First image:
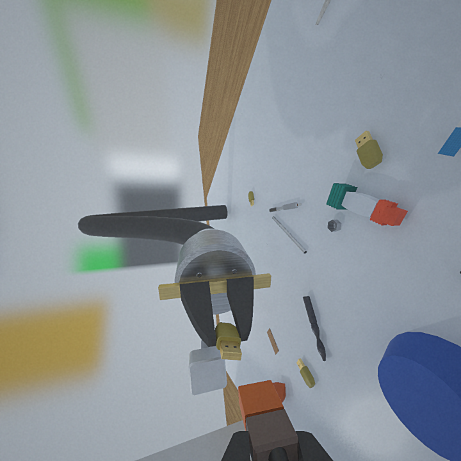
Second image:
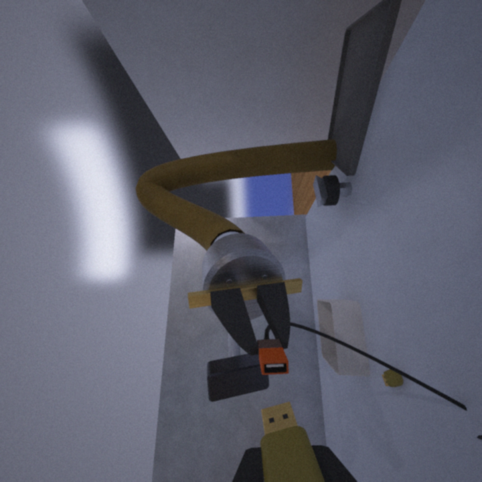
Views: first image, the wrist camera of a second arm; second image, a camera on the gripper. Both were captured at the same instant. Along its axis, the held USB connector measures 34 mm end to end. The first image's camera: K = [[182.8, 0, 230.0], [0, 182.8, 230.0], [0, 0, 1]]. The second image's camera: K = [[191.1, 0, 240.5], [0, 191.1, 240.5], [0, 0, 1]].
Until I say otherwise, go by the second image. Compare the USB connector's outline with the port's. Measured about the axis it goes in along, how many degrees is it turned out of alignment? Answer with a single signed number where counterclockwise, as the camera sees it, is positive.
+13.0 degrees
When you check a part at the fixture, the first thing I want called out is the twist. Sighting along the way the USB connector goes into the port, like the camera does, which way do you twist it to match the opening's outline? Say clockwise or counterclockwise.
clockwise
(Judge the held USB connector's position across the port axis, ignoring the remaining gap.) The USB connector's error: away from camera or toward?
Toward the camera.
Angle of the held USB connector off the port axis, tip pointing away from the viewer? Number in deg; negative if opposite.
0.0
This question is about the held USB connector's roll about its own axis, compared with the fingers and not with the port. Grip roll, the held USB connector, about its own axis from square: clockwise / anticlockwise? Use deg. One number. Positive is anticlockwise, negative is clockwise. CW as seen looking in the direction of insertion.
13.0
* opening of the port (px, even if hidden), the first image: [255, 390]
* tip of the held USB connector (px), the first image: [231, 356]
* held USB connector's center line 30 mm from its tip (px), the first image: [225, 329]
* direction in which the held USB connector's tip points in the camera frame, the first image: [0.16, -0.01, -0.99]
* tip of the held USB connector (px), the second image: [276, 410]
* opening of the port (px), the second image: [275, 368]
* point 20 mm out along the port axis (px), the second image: [284, 398]
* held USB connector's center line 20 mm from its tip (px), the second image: [291, 471]
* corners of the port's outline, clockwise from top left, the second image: [263, 364], [286, 363], [286, 372], [264, 373]
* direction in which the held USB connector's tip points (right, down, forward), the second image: [-0.03, -0.02, 1.00]
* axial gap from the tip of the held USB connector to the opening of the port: 29 mm
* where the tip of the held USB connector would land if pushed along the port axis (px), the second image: [265, 362]
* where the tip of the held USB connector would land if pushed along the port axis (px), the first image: [243, 401]
